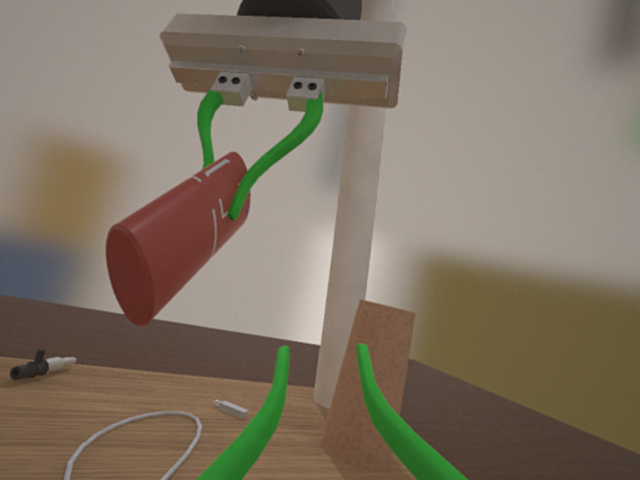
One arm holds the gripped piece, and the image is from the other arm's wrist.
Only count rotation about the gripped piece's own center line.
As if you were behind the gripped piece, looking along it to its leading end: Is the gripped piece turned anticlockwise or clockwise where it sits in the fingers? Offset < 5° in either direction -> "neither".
neither
